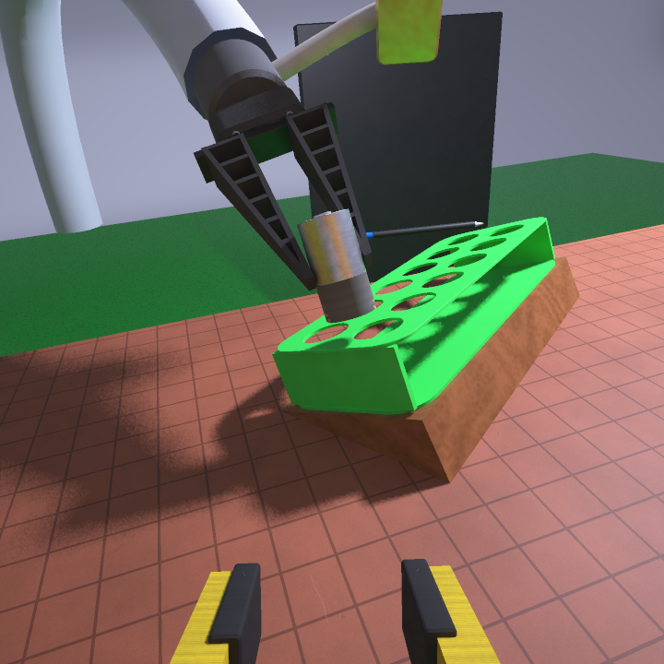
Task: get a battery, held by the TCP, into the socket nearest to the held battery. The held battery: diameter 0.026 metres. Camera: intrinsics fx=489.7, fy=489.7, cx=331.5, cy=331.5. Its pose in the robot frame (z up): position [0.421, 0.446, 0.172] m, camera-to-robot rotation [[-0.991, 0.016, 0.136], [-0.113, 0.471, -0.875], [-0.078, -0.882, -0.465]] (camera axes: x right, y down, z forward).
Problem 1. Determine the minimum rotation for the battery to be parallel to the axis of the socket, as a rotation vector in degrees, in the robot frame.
[-4, 2, 1]
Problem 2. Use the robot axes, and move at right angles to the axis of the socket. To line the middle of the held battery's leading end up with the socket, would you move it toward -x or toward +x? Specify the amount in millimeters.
9.6 mm -x
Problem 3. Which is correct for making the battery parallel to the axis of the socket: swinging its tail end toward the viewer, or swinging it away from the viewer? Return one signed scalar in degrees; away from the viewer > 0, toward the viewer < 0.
-3.7
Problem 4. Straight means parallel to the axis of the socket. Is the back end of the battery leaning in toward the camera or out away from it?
away
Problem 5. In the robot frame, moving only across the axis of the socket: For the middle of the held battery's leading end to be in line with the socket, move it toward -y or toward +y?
-y
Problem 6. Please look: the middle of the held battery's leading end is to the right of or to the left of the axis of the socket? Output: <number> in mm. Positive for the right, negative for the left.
-10.3
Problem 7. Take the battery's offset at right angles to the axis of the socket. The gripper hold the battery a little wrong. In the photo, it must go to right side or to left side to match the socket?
Right side
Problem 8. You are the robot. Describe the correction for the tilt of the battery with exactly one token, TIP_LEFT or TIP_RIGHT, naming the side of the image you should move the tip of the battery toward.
TIP_RIGHT
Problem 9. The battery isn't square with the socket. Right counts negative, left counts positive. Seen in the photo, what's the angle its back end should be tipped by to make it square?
2.5°
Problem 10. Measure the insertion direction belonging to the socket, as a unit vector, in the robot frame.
[-0.27, 0.16, -0.95]
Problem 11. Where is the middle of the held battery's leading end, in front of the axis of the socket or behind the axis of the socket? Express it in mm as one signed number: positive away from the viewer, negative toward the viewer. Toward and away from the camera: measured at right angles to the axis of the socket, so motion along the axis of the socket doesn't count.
-1.5
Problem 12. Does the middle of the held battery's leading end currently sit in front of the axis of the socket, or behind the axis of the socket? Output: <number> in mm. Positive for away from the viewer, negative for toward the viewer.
-1.5
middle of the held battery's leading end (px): (351, 314)
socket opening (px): (377, 328)
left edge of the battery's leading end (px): (326, 321)
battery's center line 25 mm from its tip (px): (337, 266)
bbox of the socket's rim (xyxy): [352, 317, 403, 339]
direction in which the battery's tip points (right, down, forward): [0.29, 0.94, 0.20]
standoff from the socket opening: 11.5 mm
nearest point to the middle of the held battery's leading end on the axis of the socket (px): (370, 307)
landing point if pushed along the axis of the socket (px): (358, 335)
